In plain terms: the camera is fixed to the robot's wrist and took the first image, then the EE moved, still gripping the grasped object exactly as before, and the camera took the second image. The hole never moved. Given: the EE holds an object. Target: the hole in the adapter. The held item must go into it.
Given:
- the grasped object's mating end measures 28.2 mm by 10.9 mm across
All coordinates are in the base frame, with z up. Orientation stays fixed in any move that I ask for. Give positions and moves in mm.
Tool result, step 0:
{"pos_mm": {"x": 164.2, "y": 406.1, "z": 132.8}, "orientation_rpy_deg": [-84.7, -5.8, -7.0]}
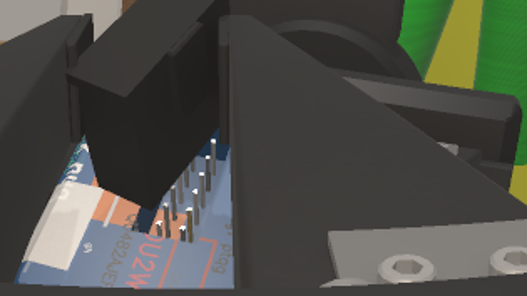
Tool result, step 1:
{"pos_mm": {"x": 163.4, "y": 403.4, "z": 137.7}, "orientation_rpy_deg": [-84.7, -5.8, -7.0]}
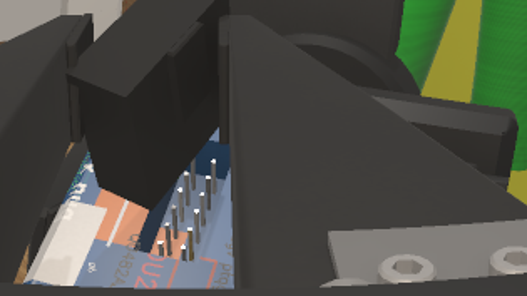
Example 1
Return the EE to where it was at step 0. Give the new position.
{"x": 164.2, "y": 406.1, "z": 132.8}
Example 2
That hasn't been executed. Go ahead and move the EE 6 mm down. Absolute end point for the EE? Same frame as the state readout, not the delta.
{"x": 163.4, "y": 403.4, "z": 131.7}
